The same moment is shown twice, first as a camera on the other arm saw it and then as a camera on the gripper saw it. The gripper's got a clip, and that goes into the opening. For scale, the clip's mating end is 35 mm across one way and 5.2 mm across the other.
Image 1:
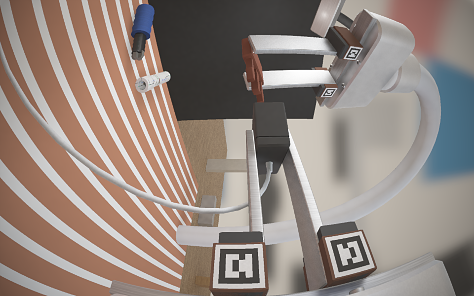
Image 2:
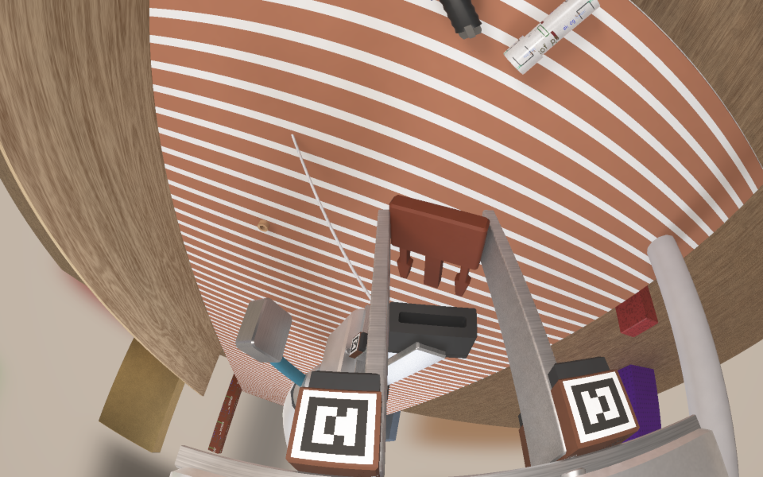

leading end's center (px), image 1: (256, 92)
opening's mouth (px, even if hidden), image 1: (265, 124)
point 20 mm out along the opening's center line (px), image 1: (263, 101)
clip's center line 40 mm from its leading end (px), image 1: (252, 57)
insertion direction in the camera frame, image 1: [0.01, 0.90, -0.43]
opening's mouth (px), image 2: (432, 319)
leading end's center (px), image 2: (432, 282)
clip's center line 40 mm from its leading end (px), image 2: (438, 220)
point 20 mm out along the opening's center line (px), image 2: (437, 299)
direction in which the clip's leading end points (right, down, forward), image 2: [0.06, 0.70, 0.71]
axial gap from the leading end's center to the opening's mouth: 27 mm
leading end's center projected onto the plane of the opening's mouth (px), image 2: (427, 311)
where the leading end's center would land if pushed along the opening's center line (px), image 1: (258, 121)
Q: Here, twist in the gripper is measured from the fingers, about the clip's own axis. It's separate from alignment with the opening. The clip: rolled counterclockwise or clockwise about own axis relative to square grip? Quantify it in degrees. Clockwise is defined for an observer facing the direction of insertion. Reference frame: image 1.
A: clockwise, 24 degrees
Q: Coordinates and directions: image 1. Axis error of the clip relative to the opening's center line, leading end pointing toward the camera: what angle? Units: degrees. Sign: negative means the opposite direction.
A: -2
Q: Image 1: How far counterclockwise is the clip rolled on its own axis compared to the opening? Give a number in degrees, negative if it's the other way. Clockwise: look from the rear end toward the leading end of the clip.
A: -18
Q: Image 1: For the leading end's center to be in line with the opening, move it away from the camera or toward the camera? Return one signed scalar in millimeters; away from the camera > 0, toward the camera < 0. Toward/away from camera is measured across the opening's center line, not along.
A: 4
